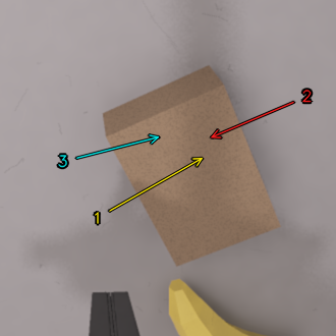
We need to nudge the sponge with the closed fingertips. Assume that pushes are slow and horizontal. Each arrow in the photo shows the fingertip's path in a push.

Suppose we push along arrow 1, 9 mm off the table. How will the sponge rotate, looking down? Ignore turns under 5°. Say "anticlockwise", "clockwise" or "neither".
neither
